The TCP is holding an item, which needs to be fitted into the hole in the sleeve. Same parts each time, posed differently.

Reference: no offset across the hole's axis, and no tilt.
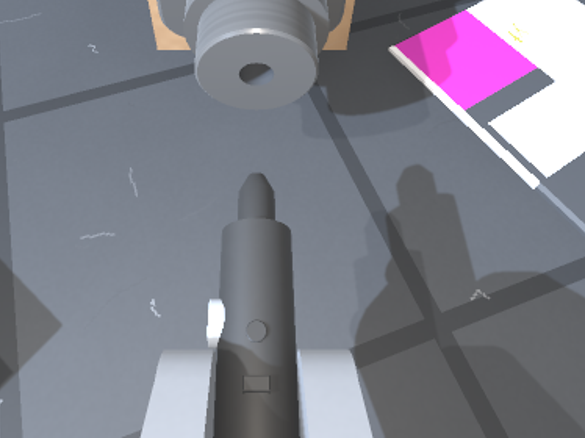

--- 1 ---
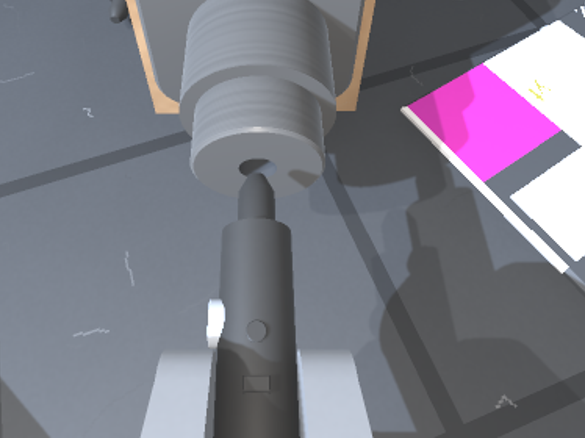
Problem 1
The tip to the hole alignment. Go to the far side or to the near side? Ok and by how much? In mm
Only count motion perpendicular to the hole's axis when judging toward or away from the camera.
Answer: 3 mm to the far side

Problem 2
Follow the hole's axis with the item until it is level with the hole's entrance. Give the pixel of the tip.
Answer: (256, 155)

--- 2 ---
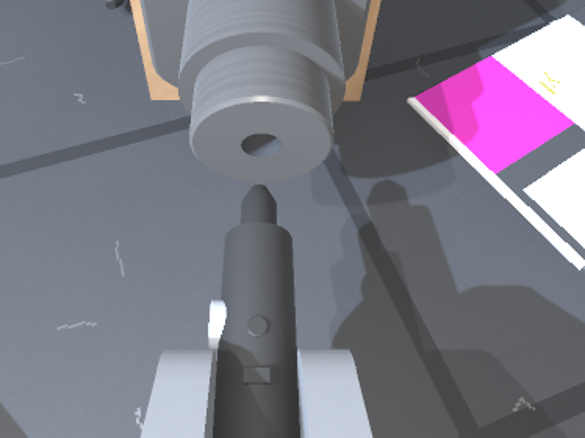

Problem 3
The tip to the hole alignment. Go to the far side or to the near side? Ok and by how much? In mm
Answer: 5 mm to the near side

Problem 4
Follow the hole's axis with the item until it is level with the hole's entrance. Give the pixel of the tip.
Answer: (259, 171)

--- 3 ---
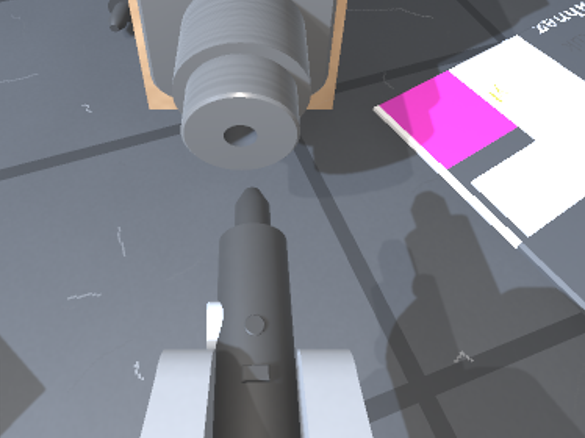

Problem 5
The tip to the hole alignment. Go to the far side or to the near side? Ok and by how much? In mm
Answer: 4 mm to the far side

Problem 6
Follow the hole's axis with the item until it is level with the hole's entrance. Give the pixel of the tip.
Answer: (252, 118)

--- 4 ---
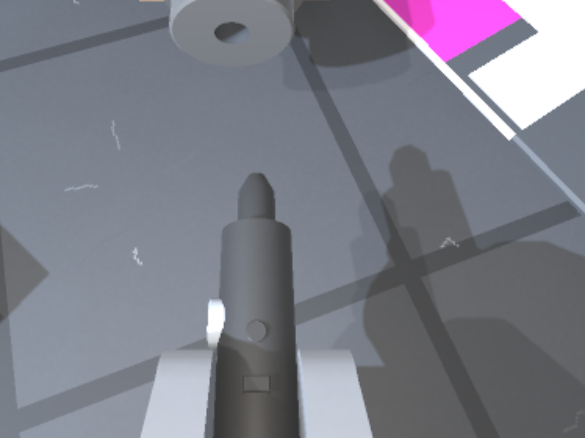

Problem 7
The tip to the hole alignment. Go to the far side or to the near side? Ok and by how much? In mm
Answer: 2 mm to the near side

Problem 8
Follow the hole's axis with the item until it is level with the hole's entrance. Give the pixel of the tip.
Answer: (255, 40)

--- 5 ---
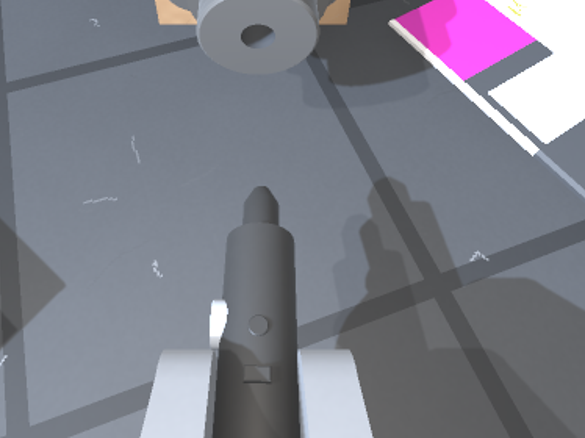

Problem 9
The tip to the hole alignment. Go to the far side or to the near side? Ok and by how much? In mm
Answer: 6 mm to the near side

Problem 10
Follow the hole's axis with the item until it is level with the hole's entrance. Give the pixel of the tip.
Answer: (260, 64)

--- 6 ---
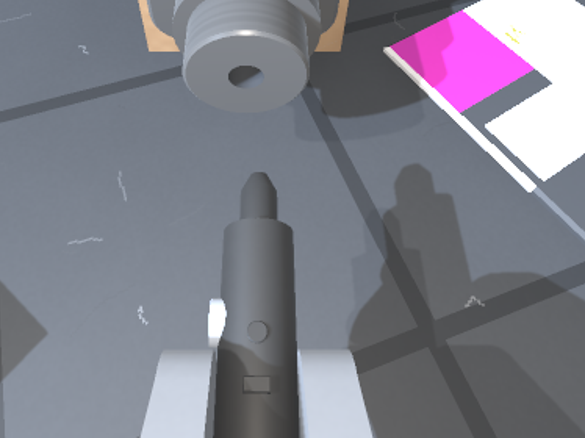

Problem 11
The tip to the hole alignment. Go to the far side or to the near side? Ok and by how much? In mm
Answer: 1 mm to the near side

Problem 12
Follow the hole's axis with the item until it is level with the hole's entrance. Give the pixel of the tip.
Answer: (258, 80)

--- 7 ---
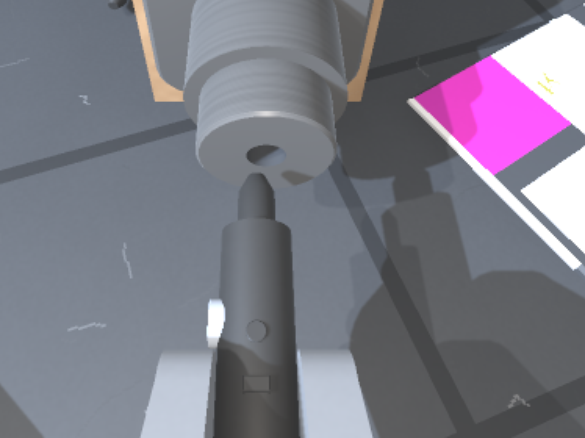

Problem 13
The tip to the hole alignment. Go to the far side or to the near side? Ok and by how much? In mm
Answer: 1 mm to the near side

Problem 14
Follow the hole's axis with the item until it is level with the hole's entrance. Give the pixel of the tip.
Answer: (256, 159)
